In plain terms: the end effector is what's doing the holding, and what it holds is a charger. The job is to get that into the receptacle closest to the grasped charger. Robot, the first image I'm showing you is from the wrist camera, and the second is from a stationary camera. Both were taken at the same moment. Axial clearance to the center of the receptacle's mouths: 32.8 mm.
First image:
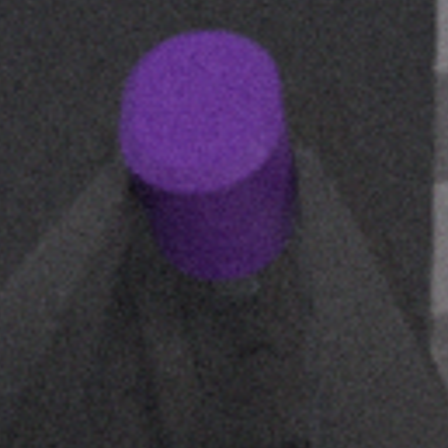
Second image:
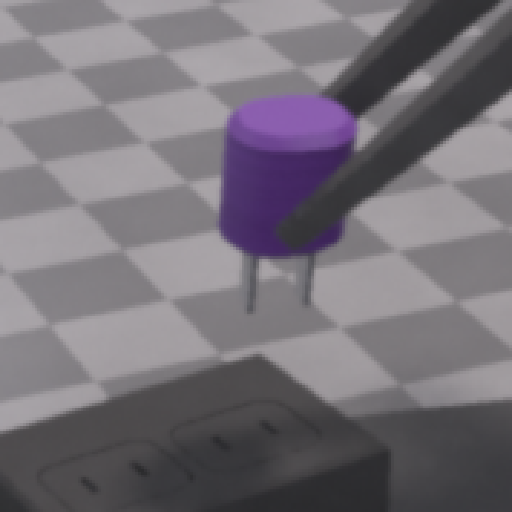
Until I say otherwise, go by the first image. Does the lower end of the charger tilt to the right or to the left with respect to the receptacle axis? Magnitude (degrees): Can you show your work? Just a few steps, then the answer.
Lower end at x=239, y=259
30 mm back along its center line: x=213, y=161
If it were straight, that would be at x=235, y=151
The difference has a component of 22.0 px to the left
At about 6.84 px/mm, that's 22.0 / 6.84 = 3.2 mm
Its top leans asin(3.2 / 30) = 6° that way, so its lower end points to the right
Answer: right, 6°
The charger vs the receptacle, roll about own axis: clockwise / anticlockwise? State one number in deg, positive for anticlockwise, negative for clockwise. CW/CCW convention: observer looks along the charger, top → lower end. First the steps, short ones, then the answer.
Across its lower end, its midline runs from x=220, y=260 to x=258, y=258
Matched to the receptacle, that would run from x=221, y=264 to x=257, y=254
So it's rolled about 14° clockwise
Answer: -14
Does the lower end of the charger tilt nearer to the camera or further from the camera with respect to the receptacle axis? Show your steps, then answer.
If it were straight, the charger would be seen about 31° from end-on
It's seen about 29° from end-on
Its top leans 31 - 29 = 2° nearer to the camera, so its lower end points further from the camera
Answer: further
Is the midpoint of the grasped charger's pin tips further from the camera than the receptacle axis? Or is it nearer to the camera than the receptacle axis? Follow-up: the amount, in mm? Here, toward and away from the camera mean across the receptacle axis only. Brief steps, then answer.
The first image: lower end at x=239, y=259, receptacle at x=249, y=319
The second image: lower end at x=273, y=303, receptacle at x=245, y=435
Let g be the gap along the axis, d the offset away from the first image's camera, and s the offset to the right in the first image
s ≈ -1.5 mm
In the first image it looks 10.1 mm out along the axis: 0.47 g + 0.88 d + 0.01 s = 10.1
In the second image it looks 28.7 mm out along the axis: 0.86 g - 0.18 d + 0.47 s = 28.7
Solving: g = 32.9 mm, d = -6.1 mm
Answer: nearer, 6.1 mm
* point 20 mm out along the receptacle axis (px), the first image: x=248, y=266
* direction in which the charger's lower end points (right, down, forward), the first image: [0.12, 0.57, 0.81]
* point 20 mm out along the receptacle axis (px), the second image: x=244, y=357
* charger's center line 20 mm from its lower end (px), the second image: x=281, y=222
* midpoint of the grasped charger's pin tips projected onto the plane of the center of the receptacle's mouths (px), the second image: x=273, y=433
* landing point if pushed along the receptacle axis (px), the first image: x=242, y=348
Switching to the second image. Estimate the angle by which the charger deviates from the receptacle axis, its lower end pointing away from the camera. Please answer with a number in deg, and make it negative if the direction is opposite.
5
